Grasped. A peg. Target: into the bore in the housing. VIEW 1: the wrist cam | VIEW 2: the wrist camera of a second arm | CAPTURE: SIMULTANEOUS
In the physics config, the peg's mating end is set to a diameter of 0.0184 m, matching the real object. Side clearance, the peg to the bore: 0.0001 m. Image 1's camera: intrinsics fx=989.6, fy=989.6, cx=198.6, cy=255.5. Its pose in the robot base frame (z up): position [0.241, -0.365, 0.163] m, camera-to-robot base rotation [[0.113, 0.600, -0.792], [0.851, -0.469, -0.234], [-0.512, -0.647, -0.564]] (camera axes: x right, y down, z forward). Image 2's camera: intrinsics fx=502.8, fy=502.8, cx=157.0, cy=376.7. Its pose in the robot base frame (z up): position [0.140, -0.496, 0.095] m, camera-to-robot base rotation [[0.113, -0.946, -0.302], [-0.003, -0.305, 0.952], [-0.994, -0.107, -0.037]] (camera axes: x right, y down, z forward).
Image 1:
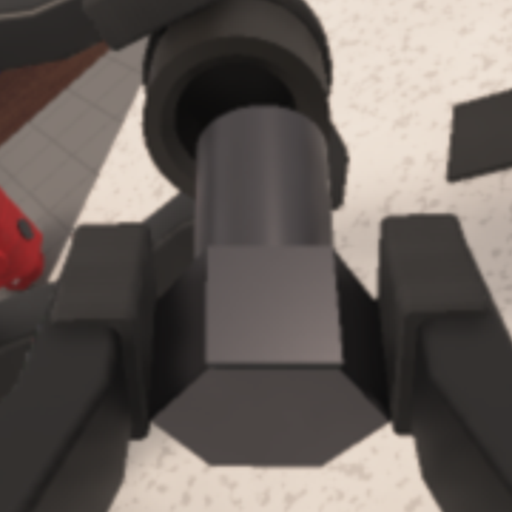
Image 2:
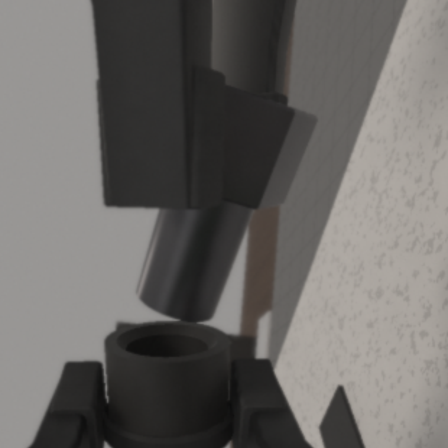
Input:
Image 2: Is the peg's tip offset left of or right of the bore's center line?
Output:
right
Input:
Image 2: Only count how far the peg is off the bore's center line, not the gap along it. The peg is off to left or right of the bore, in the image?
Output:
Right
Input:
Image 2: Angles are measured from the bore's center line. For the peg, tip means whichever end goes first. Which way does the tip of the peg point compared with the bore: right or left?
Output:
Left
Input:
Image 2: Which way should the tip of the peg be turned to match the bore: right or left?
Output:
Right
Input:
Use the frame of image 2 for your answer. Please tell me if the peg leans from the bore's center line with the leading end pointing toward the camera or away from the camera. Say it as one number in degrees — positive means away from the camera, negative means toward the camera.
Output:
8.8
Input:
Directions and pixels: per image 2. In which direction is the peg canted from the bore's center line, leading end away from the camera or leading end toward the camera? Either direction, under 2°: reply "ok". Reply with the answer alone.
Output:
away
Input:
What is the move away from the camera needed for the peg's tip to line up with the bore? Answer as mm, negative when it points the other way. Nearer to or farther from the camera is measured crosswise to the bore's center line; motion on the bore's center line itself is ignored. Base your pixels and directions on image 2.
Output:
-3.1
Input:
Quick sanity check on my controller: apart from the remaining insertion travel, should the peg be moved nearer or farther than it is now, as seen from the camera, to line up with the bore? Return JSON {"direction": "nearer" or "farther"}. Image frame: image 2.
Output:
{"direction": "nearer"}
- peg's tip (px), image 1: [261, 152]
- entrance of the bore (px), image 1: [236, 126]
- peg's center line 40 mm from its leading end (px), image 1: [269, 402]
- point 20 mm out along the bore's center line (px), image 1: [234, 193]
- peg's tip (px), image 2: [175, 301]
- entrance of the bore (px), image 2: [166, 339]
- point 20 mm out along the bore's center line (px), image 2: [165, 248]
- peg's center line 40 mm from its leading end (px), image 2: [239, 107]
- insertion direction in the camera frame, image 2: [0.02, 0.92, 0.40]
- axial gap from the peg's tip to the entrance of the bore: 7.8 mm
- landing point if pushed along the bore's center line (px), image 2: [175, 334]
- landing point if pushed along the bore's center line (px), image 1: [260, 128]
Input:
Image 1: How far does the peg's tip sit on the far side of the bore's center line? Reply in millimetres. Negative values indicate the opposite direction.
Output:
0.4
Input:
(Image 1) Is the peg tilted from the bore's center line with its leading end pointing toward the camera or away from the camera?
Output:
toward
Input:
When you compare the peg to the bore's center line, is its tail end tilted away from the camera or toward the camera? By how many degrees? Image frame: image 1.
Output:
away, 19.4°
